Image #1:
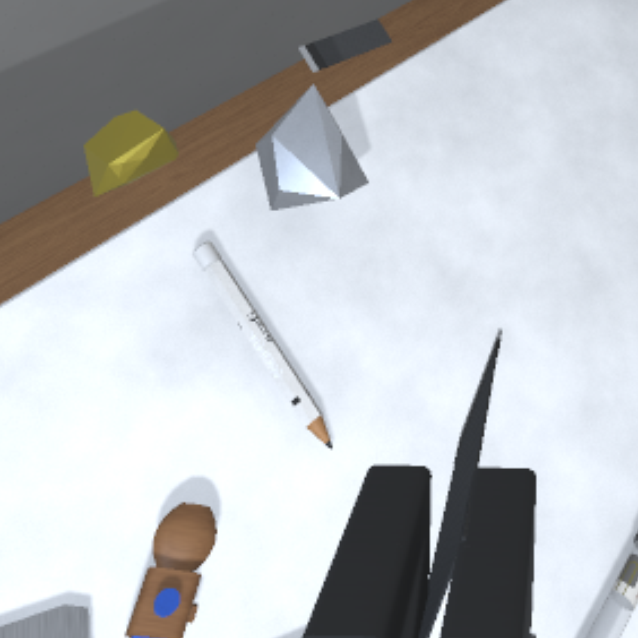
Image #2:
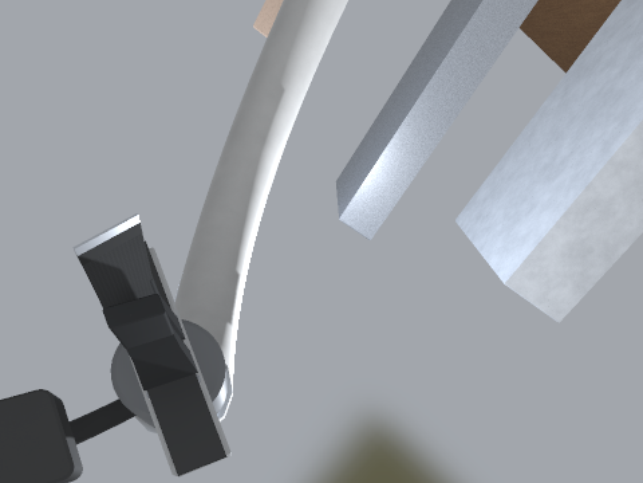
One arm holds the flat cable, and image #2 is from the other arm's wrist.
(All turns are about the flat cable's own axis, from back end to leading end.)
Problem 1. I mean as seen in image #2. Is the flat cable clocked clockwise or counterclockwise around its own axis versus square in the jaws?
Counterclockwise
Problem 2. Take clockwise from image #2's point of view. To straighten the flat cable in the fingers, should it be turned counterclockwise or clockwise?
Clockwise
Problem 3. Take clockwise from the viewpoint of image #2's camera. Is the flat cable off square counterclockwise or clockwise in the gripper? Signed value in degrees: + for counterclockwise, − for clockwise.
19
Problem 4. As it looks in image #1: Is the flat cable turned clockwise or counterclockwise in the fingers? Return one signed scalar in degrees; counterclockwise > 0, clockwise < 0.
-19
